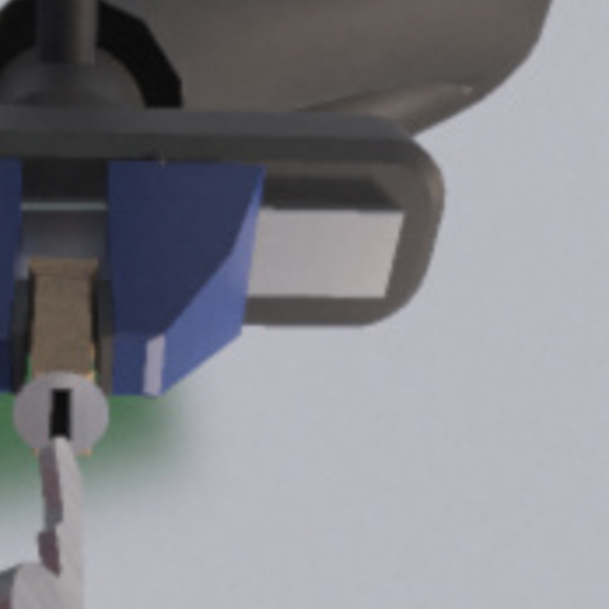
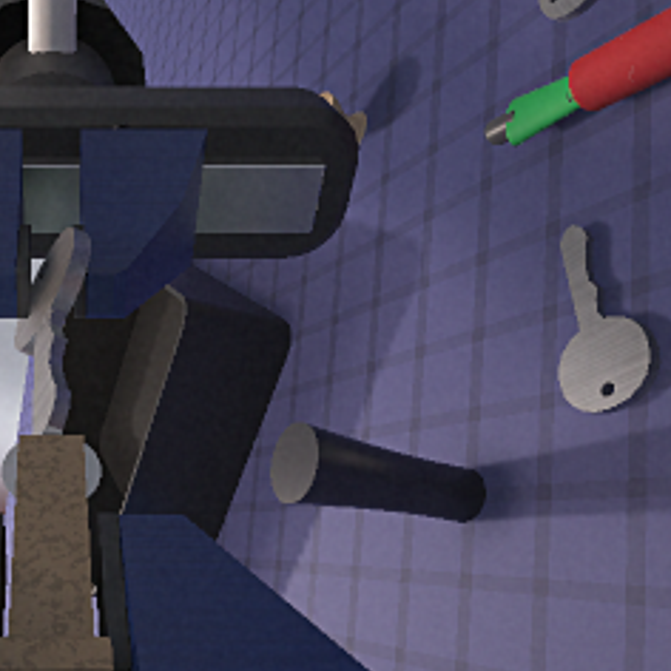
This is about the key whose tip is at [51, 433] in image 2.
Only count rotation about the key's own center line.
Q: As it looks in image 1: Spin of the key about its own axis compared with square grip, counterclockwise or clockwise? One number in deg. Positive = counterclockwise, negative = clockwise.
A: 28

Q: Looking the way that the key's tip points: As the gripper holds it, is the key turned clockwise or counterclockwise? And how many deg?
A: 28 degrees counterclockwise
